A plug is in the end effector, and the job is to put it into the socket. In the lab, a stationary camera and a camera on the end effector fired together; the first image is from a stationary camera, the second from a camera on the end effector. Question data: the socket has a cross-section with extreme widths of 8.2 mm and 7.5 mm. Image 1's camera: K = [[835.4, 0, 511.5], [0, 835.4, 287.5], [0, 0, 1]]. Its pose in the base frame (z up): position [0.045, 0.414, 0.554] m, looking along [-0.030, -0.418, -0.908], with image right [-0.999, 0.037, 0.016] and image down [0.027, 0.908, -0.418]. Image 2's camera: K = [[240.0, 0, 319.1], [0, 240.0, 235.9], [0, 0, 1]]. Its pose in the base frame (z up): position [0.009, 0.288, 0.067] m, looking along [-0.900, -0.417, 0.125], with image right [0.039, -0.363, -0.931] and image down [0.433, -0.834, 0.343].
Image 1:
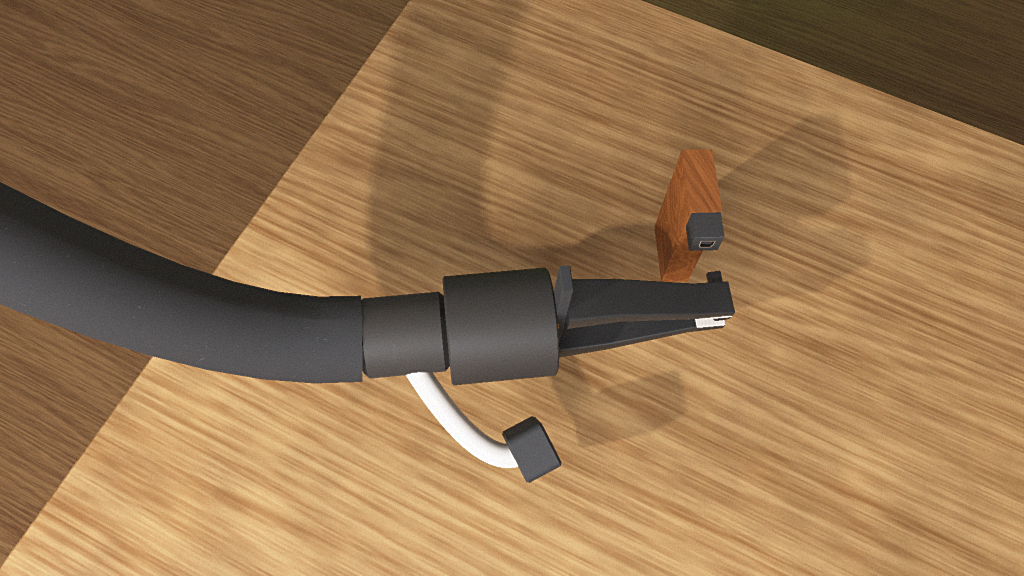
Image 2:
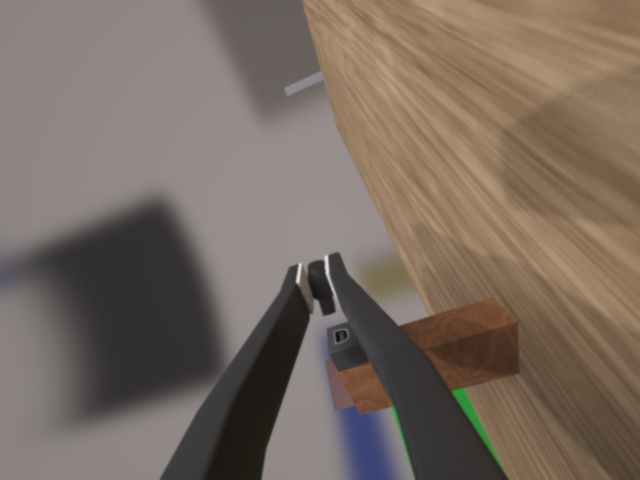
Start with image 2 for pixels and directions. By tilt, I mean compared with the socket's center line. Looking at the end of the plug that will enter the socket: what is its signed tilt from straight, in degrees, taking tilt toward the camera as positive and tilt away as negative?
4°
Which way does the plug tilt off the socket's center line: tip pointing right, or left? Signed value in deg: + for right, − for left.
-8
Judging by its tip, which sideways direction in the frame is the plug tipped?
Left
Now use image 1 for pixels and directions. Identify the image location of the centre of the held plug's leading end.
(712, 273)
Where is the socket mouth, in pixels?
(706, 244)
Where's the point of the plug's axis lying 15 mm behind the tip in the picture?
(717, 296)
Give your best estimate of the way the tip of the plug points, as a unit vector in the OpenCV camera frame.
[-0.14, -0.94, 0.30]
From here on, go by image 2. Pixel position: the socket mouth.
(341, 335)
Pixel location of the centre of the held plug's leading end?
(329, 310)
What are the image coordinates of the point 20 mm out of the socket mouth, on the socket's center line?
(329, 311)
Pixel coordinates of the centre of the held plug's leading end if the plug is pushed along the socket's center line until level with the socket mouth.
(341, 334)
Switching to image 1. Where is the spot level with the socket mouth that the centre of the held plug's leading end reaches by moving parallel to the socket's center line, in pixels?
(708, 244)
